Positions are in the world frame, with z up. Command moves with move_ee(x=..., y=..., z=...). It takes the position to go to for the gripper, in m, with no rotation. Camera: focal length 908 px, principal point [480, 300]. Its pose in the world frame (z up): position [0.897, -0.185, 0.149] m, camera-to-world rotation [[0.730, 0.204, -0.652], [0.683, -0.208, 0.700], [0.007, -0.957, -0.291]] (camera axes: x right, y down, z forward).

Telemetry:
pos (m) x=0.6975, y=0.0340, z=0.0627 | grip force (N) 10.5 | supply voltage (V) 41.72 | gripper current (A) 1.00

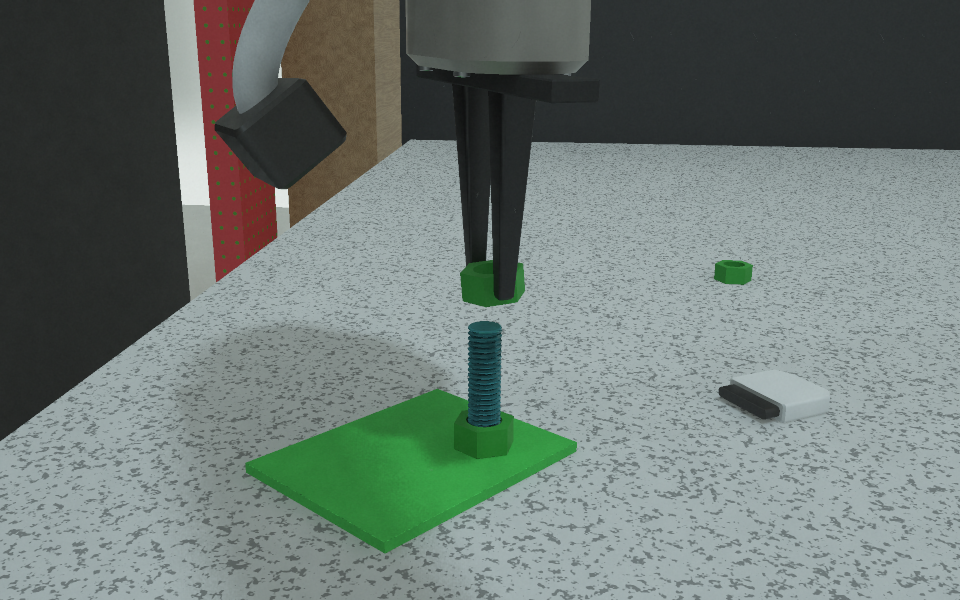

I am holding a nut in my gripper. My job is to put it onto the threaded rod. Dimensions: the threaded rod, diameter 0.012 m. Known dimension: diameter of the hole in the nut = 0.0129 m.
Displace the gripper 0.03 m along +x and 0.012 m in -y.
move_ee(x=0.7275, y=0.0220, z=0.0627)

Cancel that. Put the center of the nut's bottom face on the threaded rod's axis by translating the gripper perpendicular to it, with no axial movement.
move_ee(x=0.6958, y=0.0315, z=0.0627)
